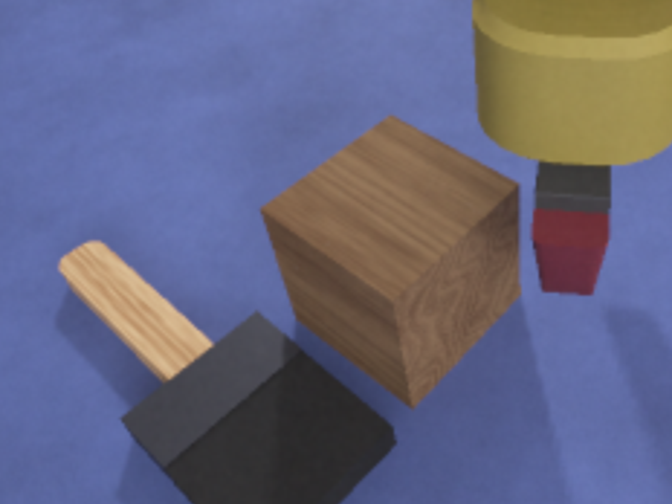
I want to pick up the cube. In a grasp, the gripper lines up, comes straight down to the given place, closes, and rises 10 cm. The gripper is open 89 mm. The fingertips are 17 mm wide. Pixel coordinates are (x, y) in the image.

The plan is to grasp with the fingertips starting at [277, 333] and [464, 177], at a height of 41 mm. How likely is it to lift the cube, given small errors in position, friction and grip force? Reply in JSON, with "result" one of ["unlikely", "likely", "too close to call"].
{"result": "likely"}
